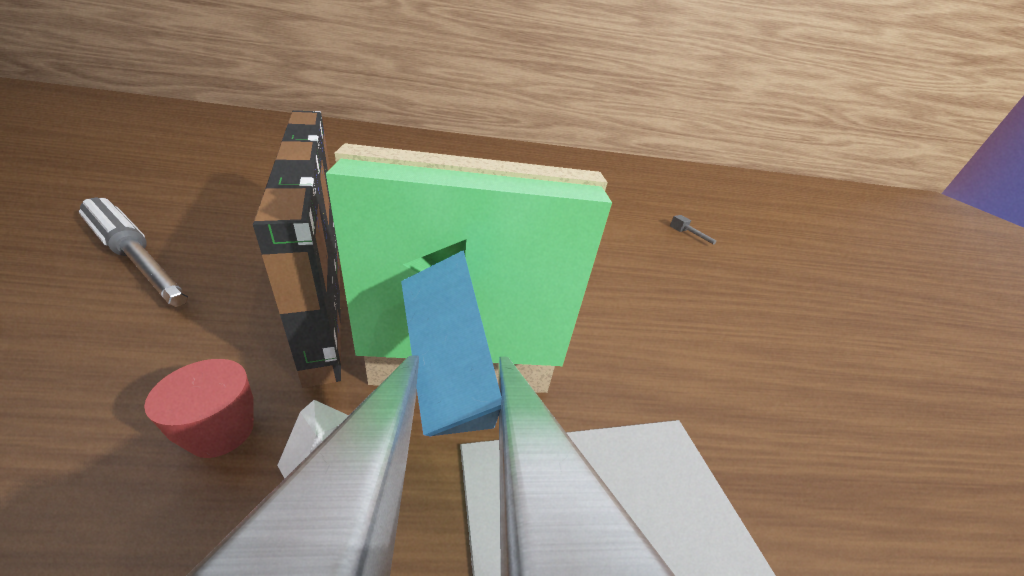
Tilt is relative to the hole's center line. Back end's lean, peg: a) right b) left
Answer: a
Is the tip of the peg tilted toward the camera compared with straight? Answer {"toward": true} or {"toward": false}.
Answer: {"toward": true}
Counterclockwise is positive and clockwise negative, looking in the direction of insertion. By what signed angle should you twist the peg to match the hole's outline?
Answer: -4°
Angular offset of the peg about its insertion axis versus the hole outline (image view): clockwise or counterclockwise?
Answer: counterclockwise
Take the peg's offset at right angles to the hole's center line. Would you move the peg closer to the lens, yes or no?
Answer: No
